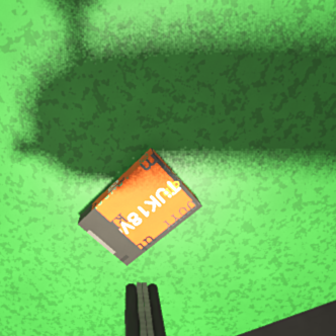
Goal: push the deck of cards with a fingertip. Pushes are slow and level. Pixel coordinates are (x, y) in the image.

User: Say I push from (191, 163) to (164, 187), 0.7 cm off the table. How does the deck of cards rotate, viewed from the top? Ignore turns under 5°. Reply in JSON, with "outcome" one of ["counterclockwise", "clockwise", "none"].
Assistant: {"outcome": "none"}
